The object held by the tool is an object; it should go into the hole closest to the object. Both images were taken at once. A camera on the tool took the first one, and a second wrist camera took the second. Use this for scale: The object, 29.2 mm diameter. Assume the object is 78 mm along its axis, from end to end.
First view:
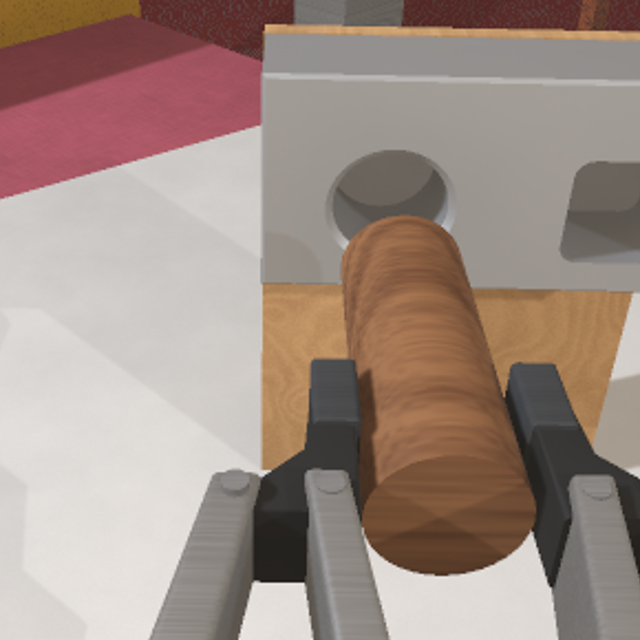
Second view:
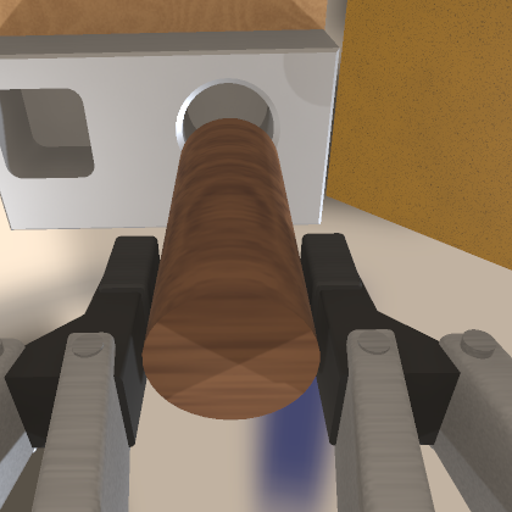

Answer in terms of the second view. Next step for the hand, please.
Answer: It's lined up and straight, so push it straight in.
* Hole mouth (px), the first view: [390, 209]
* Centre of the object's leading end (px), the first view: [400, 267]
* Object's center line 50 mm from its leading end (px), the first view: [427, 406]
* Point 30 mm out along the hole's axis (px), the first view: [401, 269]
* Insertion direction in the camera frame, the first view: [0.03, -0.52, 0.85]
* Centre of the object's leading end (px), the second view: [229, 167]
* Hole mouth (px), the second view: [228, 132]
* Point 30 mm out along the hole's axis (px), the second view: [229, 169]
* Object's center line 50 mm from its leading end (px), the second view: [230, 265]
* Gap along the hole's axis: 28.9 mm
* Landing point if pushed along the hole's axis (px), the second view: [228, 132]
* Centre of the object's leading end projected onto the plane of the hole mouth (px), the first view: [390, 209]
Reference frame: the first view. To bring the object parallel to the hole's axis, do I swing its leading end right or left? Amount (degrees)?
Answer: Right, 1°
